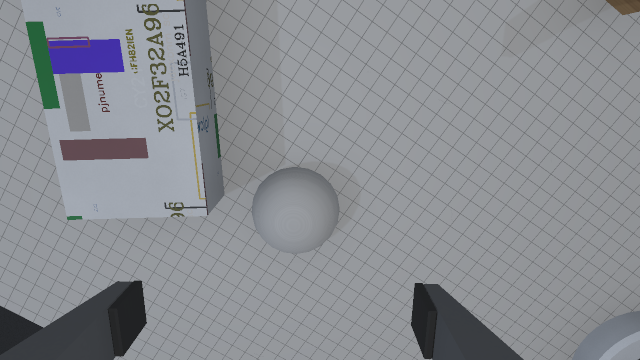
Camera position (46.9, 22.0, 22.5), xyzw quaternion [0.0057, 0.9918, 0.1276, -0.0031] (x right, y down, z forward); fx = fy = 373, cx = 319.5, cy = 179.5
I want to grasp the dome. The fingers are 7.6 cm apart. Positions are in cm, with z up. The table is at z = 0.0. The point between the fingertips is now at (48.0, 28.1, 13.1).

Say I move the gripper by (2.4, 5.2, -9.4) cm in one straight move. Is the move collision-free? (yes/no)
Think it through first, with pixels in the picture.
Path of the gripper's tip: (279, 302) to (256, 289)
Height above the table: 13.1 cm to 3.7 cm
Nothing is in the way.
Answer: yes
